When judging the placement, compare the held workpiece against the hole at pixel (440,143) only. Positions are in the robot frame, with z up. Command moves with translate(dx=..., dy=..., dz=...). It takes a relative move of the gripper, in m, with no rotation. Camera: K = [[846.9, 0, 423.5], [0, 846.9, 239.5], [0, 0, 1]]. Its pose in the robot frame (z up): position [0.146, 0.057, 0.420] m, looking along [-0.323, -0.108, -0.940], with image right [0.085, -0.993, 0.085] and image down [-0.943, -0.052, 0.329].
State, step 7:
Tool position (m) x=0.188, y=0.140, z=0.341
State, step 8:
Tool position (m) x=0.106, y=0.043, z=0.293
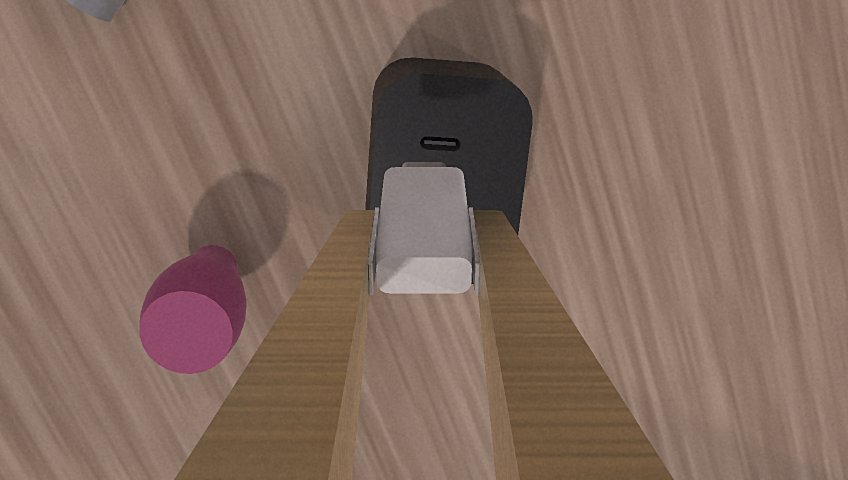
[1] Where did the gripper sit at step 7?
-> x=0.188, y=0.140, z=0.341
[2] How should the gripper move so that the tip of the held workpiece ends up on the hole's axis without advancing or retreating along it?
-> translate(dx=0.000, dy=-0.006, dz=0.000)
